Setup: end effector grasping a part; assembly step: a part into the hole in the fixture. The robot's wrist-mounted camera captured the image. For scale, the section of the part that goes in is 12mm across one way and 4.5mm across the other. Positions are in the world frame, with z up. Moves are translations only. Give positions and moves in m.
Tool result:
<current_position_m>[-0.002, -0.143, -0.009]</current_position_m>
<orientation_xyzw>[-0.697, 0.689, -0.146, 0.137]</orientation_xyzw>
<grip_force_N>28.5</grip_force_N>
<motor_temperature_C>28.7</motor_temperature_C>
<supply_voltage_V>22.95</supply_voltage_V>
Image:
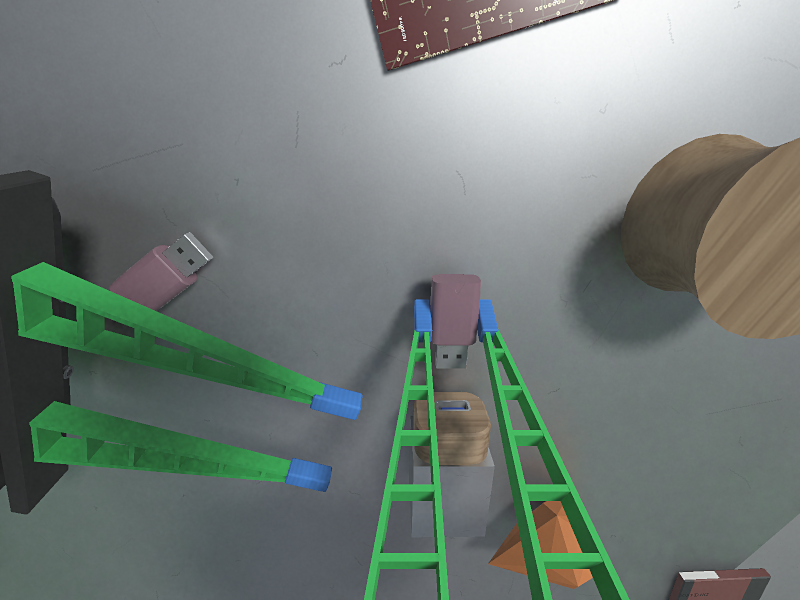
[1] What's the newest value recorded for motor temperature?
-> 28.7 C
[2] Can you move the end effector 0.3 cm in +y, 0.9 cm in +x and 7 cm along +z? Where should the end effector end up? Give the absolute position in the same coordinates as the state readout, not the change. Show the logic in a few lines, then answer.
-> Now at [-0.002, -0.143, -0.009]
Move by [0.009, 0.003, 0.070]
x: -0.002 + 0.009 = 0.007
y: -0.143 + 0.003 = -0.140
z: -0.009 + 0.070 = 0.061
Answer: [0.007, -0.140, 0.061]
